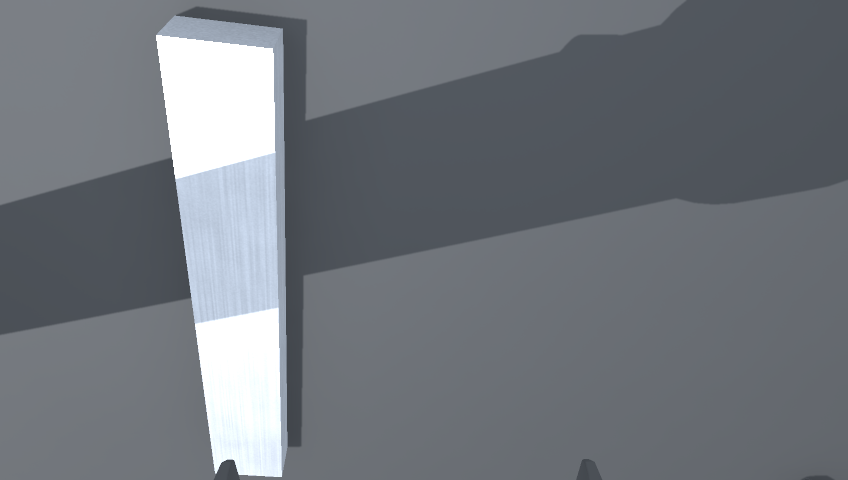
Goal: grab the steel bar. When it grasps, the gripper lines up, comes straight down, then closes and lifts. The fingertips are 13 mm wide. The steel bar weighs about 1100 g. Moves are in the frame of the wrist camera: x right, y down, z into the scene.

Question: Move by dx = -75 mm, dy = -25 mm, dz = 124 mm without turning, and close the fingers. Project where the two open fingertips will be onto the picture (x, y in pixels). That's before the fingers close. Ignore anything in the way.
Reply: (147, 302) and (327, 303)

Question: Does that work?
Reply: Yes

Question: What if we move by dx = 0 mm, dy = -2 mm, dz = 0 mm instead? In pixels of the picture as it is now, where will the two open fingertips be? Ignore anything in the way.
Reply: (238, 462) and (578, 462)
